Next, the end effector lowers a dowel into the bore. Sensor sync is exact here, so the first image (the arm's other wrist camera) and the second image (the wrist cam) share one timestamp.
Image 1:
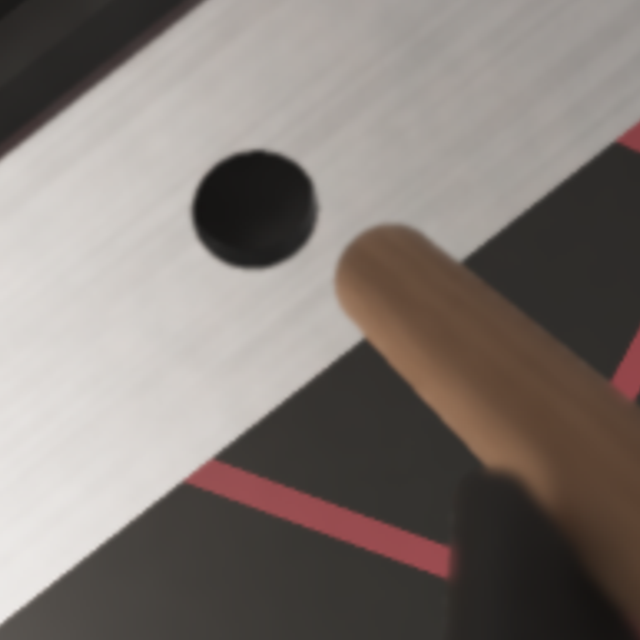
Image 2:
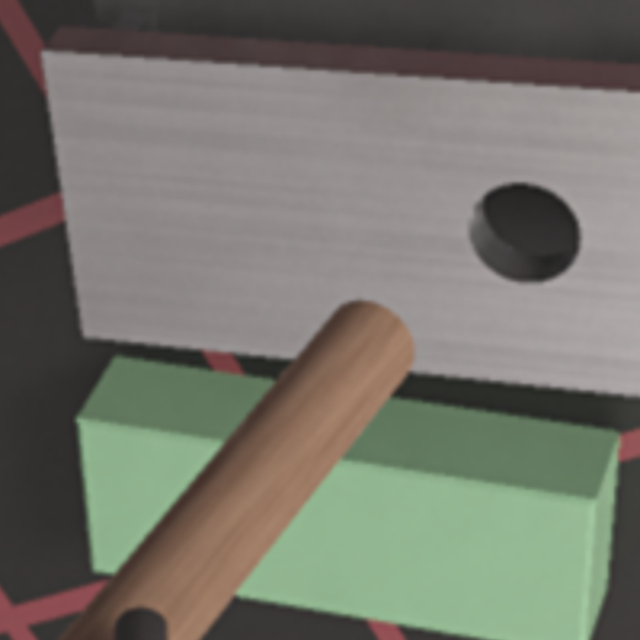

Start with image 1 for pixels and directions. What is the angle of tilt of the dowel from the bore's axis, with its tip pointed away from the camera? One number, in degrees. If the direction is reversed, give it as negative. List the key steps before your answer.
Tip at (388, 277)
30 mm back along its center line: (517, 397)
If it were straight, that would be at (454, 454)
The difference has a component of 31.8 px toward the camera
At about 15.0 px/mm, that's 31.8 / 15.0 = 2.1 mm
Its rear end leans asin(2.1 / 30) = 4° that way, so its tip points away from the camera
=> +4
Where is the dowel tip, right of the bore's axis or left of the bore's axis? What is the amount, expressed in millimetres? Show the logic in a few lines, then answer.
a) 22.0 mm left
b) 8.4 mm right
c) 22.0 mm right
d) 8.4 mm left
Tip at (388, 277), bore at (255, 210)
Gap along the axis ≈ 24.1 mm
Pushed straight in, it lands at (350, 176)
Its miss has a component of 100.8 px right
Scale that way ≈ 12.07 px/mm
Offset = 100.8 / 12.07 = 8.4 mm
=> b
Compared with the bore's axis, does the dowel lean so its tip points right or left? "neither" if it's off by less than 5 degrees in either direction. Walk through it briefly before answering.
Tip at (388, 277)
30 mm back along its center line: (517, 397)
If it were straight, that would be at (454, 454)
The difference has a component of 76.7 px right
At about 16.64 px/mm, that's 76.7 / 16.64 = 4.6 mm
Its rear end leans asin(4.6 / 30) = 9° that way, so its tip points left
=> left
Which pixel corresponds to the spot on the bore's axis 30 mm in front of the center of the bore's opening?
(287, 348)
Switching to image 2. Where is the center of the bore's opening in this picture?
(524, 233)
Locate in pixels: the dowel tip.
(371, 341)
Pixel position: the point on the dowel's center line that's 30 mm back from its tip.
(207, 544)
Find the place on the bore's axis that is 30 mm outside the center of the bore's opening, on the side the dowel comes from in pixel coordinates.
(444, 418)
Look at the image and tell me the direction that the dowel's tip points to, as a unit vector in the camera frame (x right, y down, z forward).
[0.47, -0.63, 0.62]
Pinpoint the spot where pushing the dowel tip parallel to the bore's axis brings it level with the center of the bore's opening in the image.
(440, 199)
